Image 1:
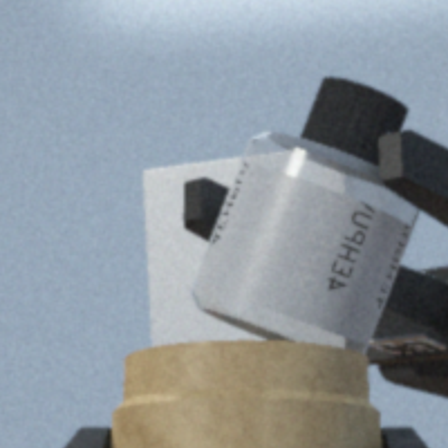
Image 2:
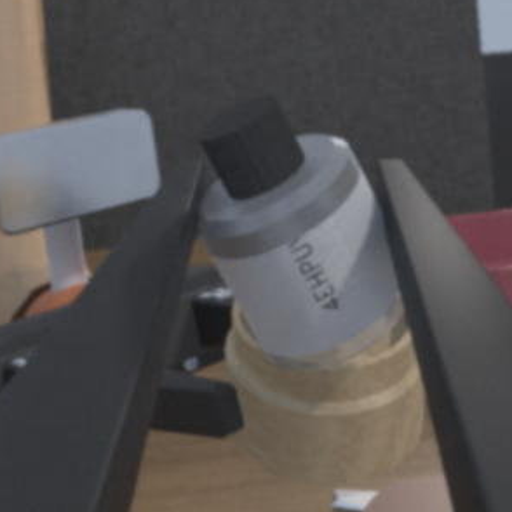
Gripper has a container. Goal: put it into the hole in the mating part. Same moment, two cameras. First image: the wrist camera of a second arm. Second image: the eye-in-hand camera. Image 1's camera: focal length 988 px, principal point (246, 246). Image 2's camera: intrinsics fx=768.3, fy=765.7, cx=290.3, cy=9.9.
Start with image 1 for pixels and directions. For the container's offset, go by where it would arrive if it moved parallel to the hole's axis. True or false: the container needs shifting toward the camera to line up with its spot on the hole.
True

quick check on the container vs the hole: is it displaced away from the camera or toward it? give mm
away from the camera, 11 mm

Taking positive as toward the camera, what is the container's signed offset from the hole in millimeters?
-11 mm

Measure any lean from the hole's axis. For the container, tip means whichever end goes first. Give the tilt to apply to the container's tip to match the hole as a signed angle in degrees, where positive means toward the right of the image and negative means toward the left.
+21°

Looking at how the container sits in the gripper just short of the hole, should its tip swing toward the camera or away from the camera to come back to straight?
Its tip should swing 15° toward the camera.

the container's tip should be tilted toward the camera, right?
yes

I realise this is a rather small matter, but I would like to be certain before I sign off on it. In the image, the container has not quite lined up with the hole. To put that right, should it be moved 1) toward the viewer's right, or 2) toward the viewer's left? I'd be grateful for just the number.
2
